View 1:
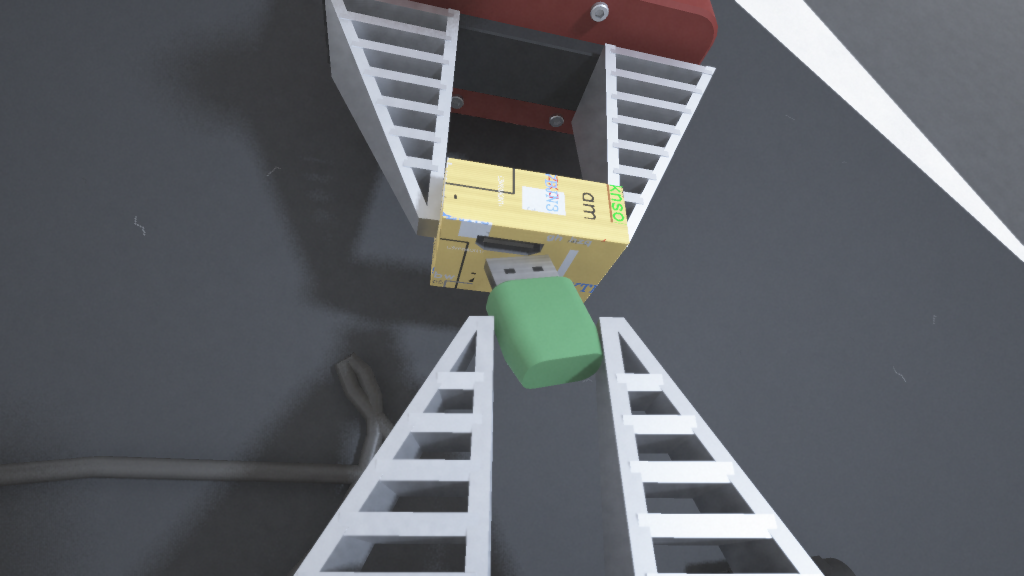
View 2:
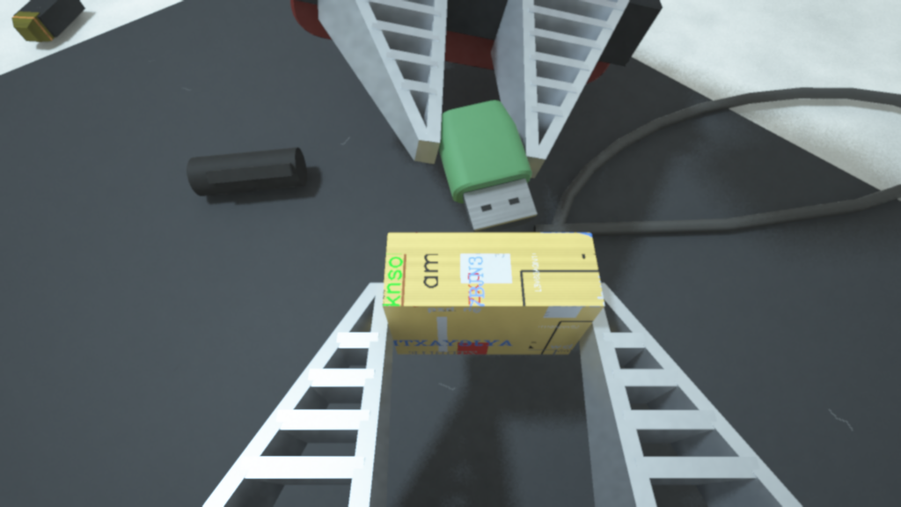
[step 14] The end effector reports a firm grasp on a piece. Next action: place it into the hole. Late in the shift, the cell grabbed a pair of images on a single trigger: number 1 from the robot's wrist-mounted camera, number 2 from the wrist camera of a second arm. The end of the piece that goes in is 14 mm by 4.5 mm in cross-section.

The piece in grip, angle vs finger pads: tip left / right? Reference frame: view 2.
Right

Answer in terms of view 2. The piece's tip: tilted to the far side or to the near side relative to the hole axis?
Far side

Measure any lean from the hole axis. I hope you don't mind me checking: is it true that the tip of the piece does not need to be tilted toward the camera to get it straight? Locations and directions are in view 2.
No

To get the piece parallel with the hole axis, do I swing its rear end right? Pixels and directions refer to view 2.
Yes

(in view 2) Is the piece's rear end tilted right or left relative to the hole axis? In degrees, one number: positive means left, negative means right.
12

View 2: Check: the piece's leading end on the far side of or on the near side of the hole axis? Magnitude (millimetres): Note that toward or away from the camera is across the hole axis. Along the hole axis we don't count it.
Near side, 1.6 mm

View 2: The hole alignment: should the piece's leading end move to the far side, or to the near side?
Far side

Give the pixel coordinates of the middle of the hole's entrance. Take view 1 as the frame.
[508, 246]

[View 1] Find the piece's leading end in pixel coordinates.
[515, 263]

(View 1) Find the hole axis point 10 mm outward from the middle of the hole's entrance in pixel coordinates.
[508, 286]

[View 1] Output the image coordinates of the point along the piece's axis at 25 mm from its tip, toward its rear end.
[557, 358]

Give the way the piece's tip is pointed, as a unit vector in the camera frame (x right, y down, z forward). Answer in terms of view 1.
[-0.30, -0.73, 0.61]

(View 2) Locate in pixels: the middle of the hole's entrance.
[510, 250]

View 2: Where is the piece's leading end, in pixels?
[504, 226]

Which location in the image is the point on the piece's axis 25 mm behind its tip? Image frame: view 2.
[473, 126]

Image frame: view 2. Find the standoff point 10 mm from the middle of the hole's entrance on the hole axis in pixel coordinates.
[507, 211]

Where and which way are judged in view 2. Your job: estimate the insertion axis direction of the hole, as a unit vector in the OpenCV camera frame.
[0.00, 0.87, -0.49]

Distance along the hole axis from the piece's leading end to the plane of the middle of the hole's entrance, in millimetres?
5.2 mm

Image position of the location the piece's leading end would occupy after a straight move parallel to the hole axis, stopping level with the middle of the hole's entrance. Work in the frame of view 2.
[506, 246]

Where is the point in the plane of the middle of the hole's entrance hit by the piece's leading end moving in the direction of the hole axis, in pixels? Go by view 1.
[515, 243]

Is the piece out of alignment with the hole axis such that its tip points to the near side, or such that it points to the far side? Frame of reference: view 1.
Far side

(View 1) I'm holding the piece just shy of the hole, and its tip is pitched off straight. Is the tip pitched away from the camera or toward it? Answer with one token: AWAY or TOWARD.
AWAY
